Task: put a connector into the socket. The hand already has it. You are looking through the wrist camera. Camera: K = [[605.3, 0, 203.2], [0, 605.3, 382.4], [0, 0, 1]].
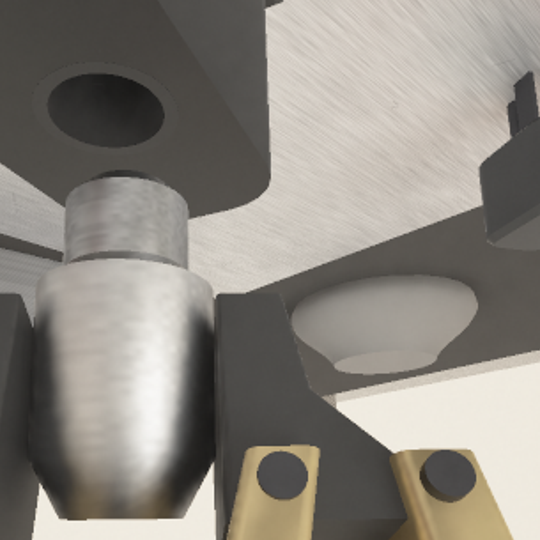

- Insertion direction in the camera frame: [-0.01, -0.98, 0.20]
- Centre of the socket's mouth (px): (106, 113)
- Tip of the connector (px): (127, 193)

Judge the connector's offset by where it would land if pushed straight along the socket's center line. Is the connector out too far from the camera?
No

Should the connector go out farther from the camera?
Yes
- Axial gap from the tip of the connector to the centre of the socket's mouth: 14.1 mm
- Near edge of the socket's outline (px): (106, 73)
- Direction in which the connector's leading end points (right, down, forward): [-0.01, -0.98, 0.21]
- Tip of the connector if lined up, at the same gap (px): (104, 205)
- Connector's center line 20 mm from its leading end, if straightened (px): (125, 340)
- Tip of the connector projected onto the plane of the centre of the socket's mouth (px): (129, 98)
